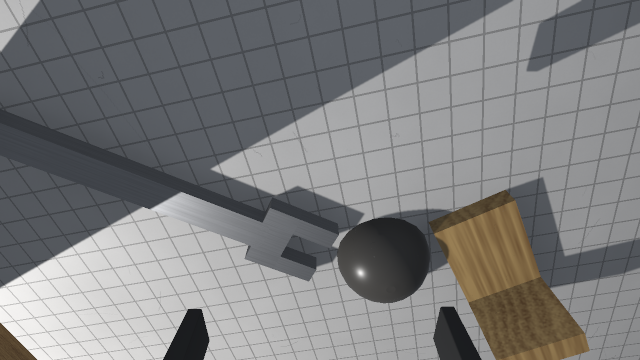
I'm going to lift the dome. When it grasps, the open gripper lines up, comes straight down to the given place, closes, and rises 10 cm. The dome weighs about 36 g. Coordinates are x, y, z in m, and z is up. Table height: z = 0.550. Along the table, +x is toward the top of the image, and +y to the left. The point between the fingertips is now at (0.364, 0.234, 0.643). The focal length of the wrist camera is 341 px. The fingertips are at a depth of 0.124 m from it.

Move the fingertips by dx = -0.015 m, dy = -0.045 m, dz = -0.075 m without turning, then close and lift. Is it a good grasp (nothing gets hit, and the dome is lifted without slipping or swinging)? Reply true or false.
false

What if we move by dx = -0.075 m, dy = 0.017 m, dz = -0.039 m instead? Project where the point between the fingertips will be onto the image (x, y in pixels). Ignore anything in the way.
(290, 354)

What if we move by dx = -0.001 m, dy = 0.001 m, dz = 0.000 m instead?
(317, 325)

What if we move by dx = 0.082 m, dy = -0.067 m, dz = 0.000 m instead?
(591, 102)

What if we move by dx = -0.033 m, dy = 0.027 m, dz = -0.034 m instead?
(267, 311)
